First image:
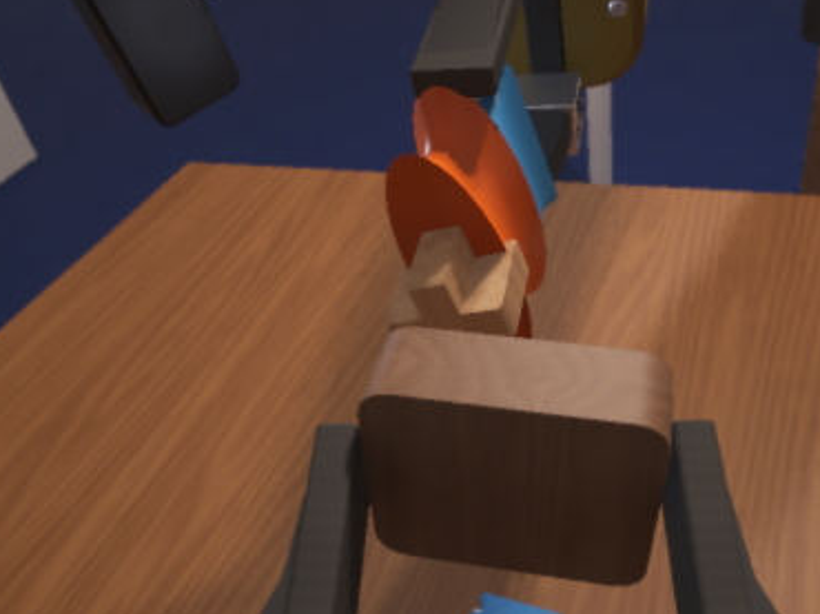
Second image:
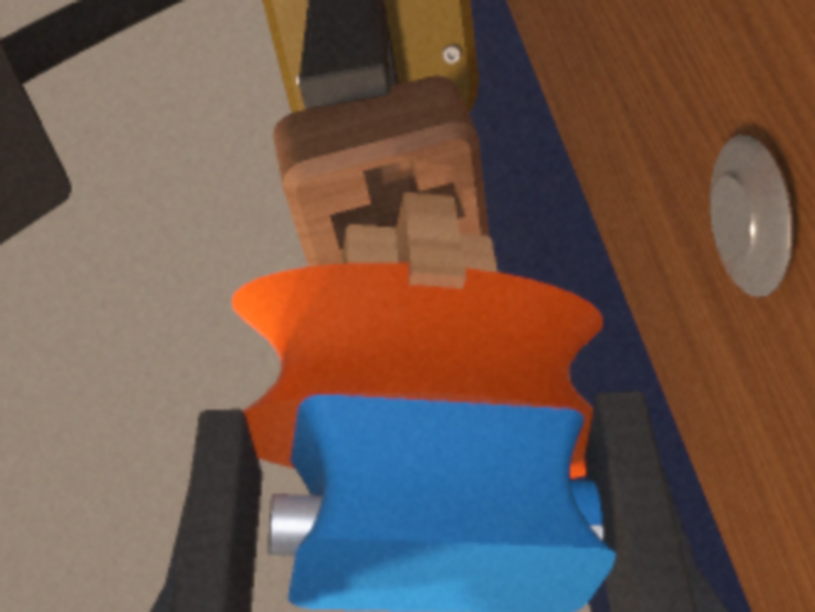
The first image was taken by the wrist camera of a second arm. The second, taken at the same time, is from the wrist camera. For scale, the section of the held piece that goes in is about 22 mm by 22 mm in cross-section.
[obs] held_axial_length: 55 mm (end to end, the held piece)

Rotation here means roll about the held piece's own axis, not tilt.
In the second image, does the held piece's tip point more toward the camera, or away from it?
Away
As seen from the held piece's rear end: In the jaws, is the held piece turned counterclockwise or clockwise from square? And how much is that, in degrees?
Clockwise, 12°
